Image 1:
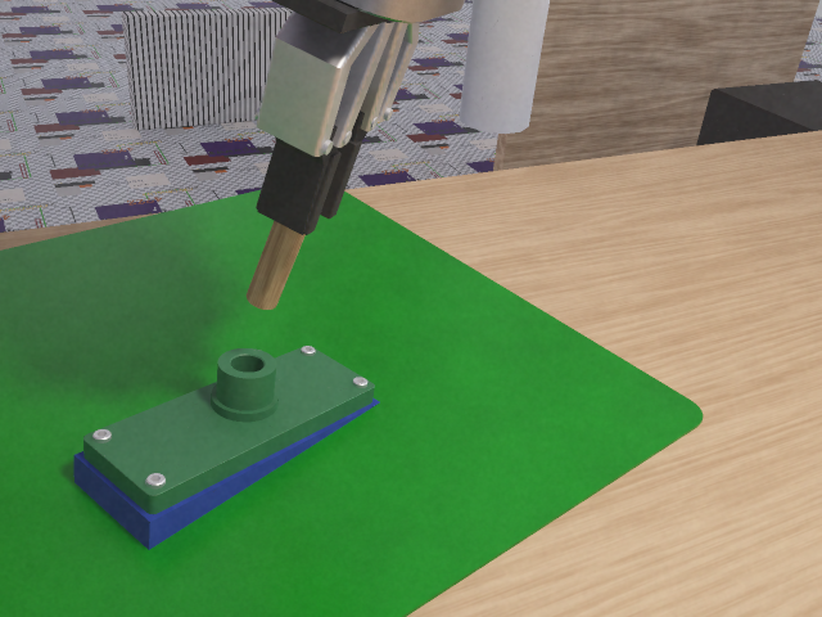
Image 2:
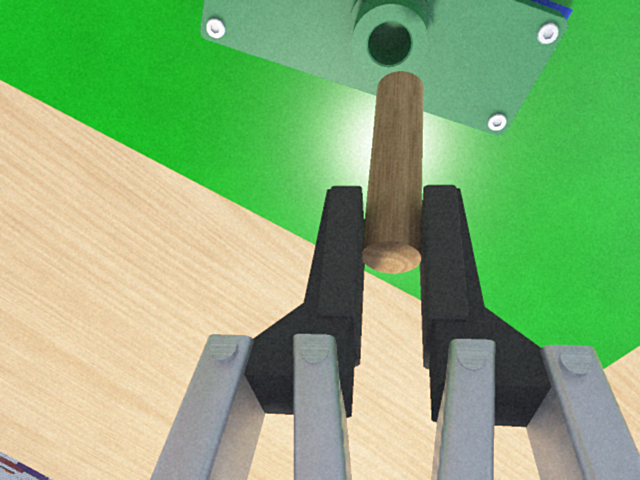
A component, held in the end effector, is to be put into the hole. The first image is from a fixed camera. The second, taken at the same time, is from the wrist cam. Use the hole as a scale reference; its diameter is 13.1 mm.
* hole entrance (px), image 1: [247, 362]
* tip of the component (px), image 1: [261, 299]
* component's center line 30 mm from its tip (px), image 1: [286, 237]
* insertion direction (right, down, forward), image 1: [-0.15, 0.88, 0.45]
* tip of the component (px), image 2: [400, 90]
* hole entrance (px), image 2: [389, 44]
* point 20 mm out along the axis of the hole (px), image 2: [388, 69]
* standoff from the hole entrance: 27.9 mm
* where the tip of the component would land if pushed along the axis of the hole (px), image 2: [399, 52]
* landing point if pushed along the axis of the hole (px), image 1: [257, 361]

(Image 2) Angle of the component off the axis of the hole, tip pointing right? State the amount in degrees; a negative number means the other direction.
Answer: 2

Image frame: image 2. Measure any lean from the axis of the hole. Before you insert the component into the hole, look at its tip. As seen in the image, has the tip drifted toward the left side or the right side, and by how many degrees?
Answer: The right side, 2 degrees

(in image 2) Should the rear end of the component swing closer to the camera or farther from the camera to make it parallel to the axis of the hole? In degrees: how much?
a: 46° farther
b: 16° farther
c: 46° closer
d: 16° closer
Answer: d

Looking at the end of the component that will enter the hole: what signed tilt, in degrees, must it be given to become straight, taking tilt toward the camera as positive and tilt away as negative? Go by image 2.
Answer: -16°

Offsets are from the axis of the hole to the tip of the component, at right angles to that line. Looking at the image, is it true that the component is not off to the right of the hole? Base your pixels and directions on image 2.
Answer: No

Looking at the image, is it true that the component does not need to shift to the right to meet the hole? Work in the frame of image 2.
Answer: Yes

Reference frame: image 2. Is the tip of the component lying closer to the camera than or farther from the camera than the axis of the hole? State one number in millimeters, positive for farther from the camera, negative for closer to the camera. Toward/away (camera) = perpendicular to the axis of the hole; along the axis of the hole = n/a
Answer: 2.7
